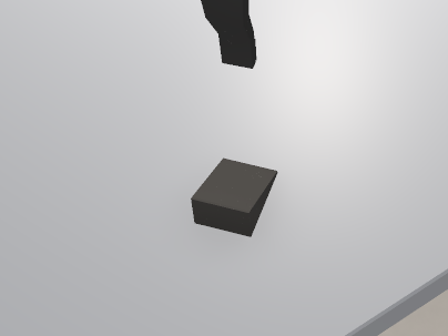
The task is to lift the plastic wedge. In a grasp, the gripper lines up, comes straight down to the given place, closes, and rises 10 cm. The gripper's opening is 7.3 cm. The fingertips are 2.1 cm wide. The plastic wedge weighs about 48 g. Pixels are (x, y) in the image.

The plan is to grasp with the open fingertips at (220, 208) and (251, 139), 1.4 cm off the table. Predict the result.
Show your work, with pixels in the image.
Way in: a finger hits the plastic wedge at (227, 206).
Answer: A finger hits the plastic wedge on the way in.
